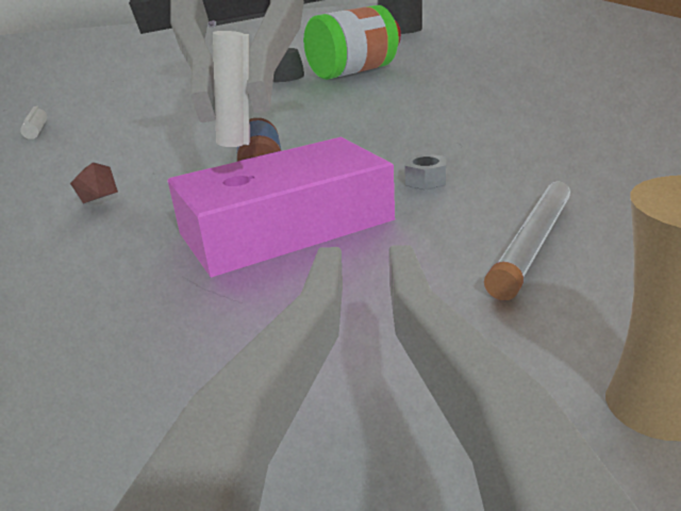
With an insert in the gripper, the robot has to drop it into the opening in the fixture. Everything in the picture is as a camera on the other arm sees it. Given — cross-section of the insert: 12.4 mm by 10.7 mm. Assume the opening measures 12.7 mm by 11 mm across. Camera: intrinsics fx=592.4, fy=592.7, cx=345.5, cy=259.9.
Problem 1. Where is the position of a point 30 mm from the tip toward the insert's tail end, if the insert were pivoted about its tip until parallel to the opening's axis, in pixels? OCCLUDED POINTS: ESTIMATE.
(216, 61)
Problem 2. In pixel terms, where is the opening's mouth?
(236, 181)
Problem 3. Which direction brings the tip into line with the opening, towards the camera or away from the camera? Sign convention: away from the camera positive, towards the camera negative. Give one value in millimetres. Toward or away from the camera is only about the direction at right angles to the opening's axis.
0.0
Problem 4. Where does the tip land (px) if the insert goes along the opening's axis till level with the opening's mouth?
(236, 181)
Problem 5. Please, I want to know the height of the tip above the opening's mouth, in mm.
15.9 mm
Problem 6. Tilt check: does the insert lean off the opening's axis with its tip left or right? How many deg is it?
Left, 8°
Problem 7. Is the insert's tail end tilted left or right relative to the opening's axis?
Right
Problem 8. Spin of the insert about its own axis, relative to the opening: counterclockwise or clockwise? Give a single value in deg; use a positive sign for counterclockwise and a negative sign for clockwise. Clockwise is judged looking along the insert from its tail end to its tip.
-25
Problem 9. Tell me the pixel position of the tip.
(230, 142)
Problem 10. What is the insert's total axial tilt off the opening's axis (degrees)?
8°
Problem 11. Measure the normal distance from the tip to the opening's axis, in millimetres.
0.0 mm
